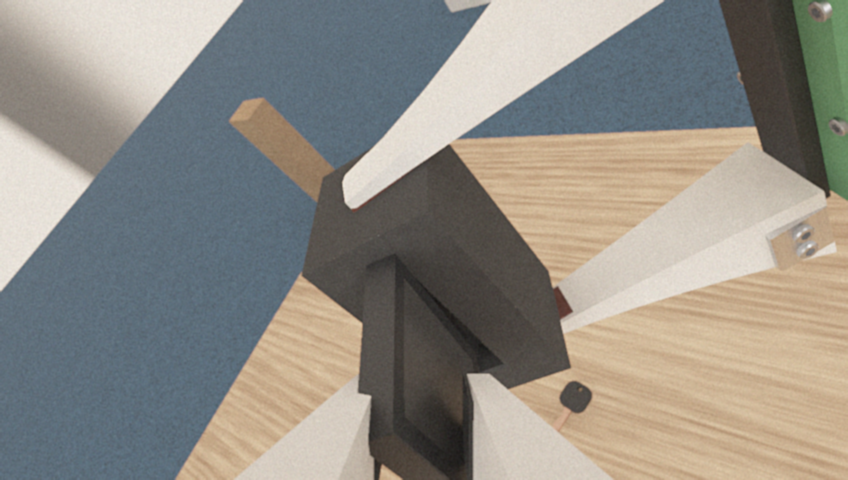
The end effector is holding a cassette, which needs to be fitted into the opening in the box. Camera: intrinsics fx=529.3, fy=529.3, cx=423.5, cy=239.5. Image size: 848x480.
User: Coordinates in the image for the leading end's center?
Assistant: (426, 312)
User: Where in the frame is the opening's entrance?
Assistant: (450, 333)
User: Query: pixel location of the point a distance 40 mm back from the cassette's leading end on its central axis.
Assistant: (433, 465)
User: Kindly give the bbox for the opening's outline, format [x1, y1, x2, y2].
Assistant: [387, 281, 504, 375]
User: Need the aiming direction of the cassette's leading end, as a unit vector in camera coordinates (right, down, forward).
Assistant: [-0.03, -0.67, 0.74]
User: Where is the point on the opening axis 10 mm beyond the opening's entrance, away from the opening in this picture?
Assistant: (452, 365)
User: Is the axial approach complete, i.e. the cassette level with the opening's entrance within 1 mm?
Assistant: Yes
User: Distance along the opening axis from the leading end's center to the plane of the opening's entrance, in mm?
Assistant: 0.6 mm
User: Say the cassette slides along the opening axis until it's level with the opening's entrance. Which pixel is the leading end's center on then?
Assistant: (426, 310)
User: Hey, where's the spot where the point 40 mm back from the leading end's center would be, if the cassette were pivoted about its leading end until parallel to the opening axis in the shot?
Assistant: (427, 468)
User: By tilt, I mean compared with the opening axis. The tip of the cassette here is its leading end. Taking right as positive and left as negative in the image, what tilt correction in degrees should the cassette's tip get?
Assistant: 2°
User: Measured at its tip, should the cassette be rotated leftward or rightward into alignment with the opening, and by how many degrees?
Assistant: Rightward, 2°
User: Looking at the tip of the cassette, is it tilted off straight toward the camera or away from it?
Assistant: Away
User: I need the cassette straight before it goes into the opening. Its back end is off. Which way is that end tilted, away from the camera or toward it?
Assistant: Toward the camera.
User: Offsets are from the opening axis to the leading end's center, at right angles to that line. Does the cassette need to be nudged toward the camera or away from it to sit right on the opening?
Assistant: Away from it
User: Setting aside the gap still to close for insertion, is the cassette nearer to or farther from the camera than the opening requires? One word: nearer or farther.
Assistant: nearer
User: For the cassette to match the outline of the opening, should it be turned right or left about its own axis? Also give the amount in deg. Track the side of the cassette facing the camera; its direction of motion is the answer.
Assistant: Left, 6°
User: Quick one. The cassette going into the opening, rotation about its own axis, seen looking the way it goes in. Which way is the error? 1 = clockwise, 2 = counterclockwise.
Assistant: 1
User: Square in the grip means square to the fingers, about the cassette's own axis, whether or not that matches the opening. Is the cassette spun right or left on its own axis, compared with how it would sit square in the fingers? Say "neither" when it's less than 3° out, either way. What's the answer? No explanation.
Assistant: Left
